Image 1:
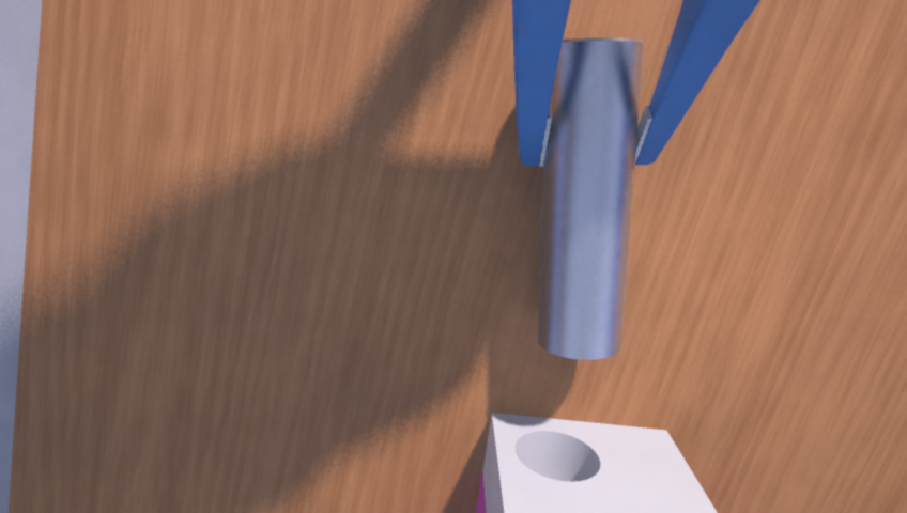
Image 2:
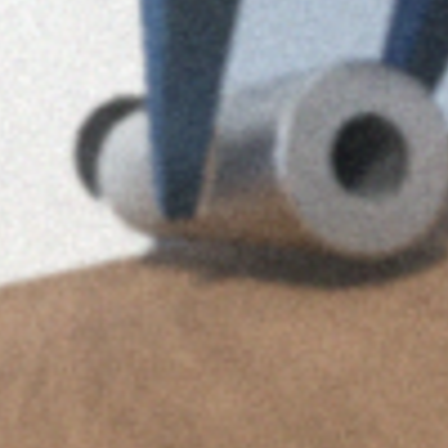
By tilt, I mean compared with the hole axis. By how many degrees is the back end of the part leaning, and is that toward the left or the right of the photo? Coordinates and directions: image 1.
6.8°, toward the left.

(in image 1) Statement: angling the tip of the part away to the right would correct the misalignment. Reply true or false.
false

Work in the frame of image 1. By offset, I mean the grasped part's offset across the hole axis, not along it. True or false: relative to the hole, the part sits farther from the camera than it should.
True

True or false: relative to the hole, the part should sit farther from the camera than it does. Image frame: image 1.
False
